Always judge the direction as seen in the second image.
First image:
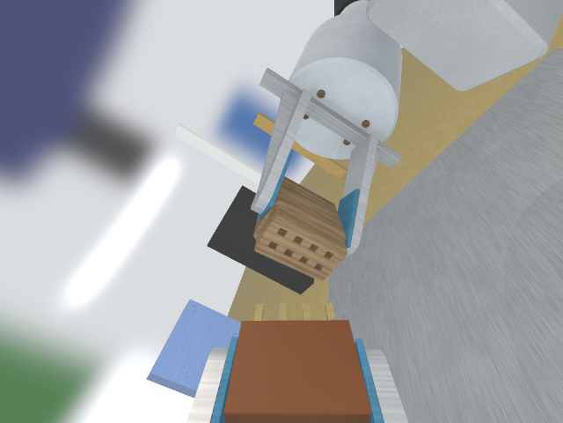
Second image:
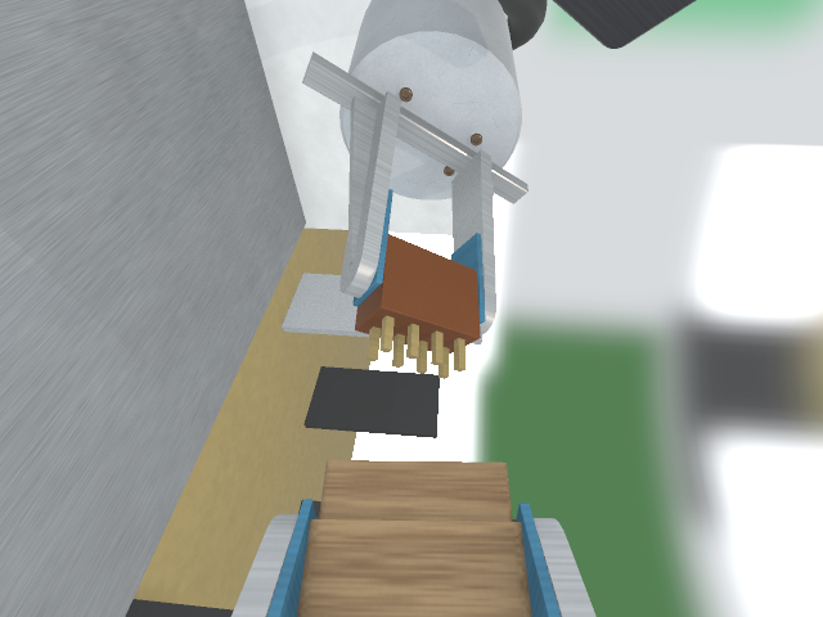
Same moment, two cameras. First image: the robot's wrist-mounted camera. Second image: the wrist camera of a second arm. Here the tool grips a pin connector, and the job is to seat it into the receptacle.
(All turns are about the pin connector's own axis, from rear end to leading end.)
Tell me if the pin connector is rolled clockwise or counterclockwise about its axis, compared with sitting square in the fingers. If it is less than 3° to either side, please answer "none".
none
